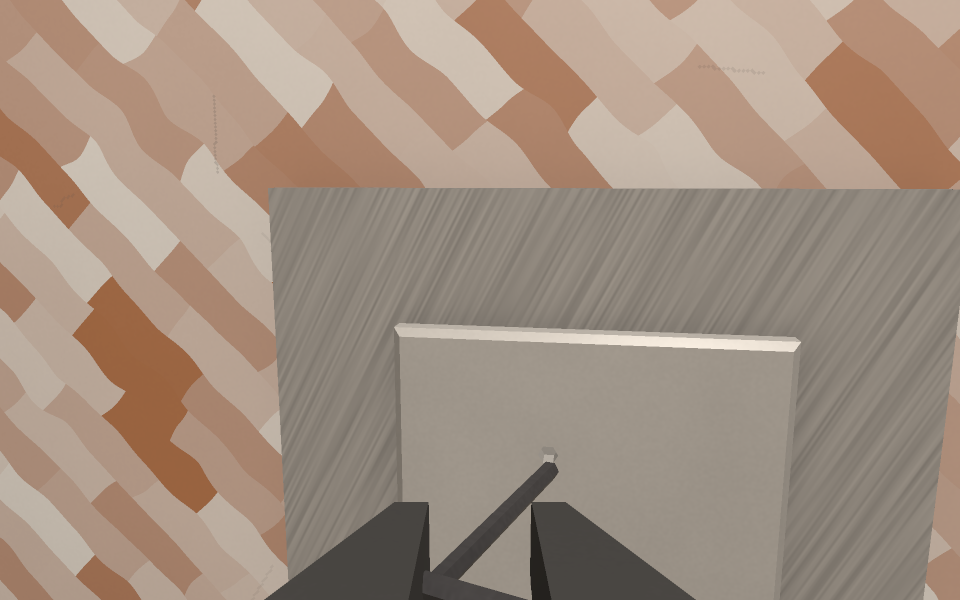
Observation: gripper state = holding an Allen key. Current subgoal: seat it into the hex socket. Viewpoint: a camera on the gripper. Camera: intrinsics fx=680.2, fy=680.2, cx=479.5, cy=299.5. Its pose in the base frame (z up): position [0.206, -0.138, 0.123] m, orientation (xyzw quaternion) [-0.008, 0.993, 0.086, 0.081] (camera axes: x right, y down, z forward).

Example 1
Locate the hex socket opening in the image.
[548, 455]
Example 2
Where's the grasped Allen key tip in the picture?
[550, 469]
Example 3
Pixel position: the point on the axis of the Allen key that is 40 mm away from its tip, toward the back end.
[427, 594]
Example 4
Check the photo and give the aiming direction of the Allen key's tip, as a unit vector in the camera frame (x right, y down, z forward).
[0.44, -0.13, 0.89]
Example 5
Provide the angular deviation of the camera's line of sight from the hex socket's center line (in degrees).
23°
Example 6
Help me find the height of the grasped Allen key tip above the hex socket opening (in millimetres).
3 mm
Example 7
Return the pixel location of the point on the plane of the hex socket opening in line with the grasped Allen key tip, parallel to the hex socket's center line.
[551, 463]
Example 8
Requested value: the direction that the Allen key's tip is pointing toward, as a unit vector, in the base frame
[-0.29, 0.02, -0.96]
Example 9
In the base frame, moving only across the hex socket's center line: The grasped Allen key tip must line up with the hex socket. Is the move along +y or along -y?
-y
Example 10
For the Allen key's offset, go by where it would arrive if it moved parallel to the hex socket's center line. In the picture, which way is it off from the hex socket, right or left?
right
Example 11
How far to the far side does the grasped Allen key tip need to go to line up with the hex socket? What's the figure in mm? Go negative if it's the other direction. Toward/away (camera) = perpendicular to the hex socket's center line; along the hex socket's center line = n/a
-1
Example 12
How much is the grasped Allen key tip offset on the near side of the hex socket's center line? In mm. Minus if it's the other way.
-1
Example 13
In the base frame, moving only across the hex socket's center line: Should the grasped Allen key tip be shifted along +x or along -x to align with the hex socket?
+x
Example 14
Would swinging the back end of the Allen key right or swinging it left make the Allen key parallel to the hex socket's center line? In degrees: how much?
right, 17°
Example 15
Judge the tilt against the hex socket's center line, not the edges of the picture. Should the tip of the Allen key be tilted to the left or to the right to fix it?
The tip should be tilted to the left.
